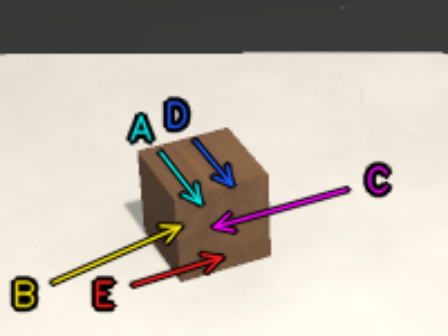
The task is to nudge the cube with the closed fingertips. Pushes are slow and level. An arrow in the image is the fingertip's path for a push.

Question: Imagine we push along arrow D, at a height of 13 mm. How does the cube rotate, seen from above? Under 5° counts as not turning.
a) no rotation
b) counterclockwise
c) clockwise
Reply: c
